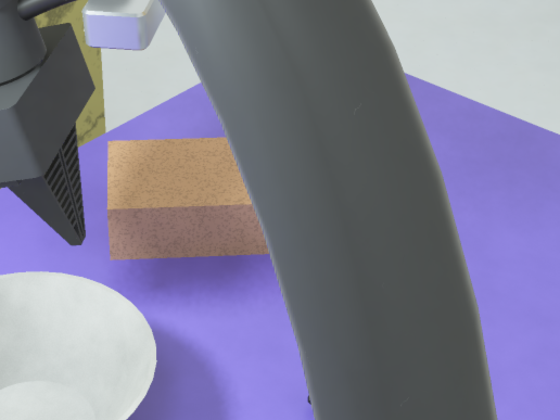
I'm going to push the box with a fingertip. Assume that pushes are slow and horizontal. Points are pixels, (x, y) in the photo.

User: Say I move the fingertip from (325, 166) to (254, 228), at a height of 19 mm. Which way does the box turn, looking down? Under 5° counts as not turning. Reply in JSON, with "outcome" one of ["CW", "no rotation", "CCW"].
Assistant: {"outcome": "CW"}
